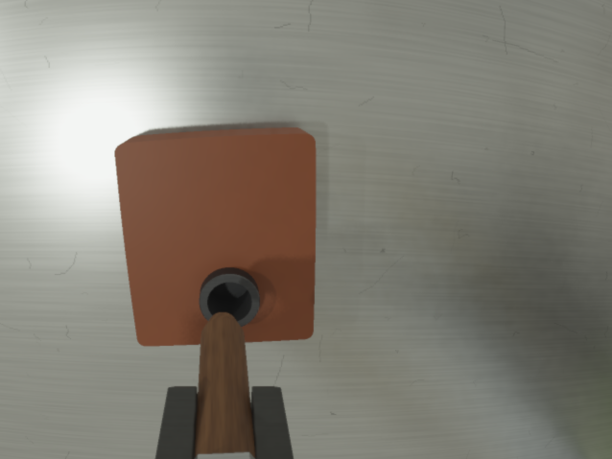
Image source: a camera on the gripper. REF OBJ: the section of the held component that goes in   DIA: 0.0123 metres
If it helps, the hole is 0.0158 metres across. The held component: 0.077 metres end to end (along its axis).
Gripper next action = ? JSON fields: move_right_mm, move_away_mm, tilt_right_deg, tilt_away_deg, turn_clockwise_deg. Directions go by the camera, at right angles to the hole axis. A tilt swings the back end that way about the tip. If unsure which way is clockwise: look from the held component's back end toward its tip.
{"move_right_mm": 2.4, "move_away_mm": 6.3, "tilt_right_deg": -1, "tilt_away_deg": -2, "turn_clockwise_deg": 0}
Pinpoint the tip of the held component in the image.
(222, 324)
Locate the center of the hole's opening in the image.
(229, 302)
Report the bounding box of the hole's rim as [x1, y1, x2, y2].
[207, 282, 251, 322]
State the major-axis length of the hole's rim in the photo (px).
45 px
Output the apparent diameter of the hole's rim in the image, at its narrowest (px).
40 px
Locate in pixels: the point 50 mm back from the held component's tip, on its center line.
(224, 440)
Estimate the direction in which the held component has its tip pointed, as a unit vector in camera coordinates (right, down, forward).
[-0.01, -0.42, 0.91]
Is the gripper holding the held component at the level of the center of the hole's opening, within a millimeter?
No
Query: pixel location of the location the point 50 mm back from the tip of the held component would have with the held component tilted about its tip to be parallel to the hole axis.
(222, 434)
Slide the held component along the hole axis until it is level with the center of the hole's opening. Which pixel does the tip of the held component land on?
(222, 286)
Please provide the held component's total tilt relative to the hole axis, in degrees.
2 deg
